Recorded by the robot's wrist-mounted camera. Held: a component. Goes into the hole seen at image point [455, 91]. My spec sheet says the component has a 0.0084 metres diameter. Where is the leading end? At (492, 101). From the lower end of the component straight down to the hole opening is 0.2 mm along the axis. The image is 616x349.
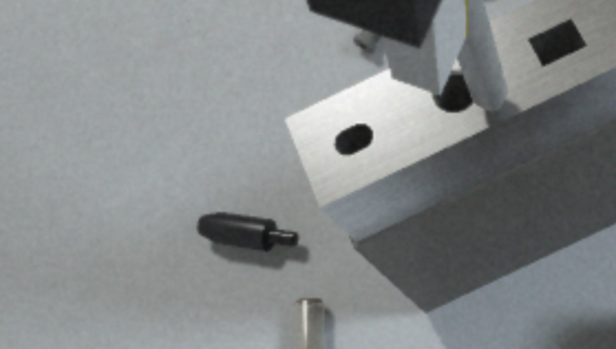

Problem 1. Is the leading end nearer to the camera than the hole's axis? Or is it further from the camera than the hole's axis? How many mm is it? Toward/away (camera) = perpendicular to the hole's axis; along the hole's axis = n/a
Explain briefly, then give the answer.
Leading end at (492, 101), hole at (455, 91)
Gap along the axis ≈ 0.2 mm
Pushed straight in, it lands at (492, 102)
Its miss has a component of 23.3 px nearer to the camera
Scale that way ≈ 3.85 px/mm
Offset = 23.3 / 3.85 = 6.1 mm
Final answer: 6.1 mm nearer
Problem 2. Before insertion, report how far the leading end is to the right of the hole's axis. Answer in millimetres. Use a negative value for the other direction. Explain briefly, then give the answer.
Leading end at (492, 101), hole at (455, 91)
Gap along the axis ≈ 0.2 mm
Pushed straight in, it lands at (492, 102)
Its miss has a component of 31.2 px to the right
Scale that way ≈ 4.33 px/mm
Offset = 31.2 / 4.33 = 7.2 mm
Final answer: 7.2
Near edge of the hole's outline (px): (461, 108)
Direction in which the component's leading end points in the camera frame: [0.16, 0.31, 0.94]
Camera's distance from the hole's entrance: 19.3 cm
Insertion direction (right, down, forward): [0.16, 0.31, 0.94]
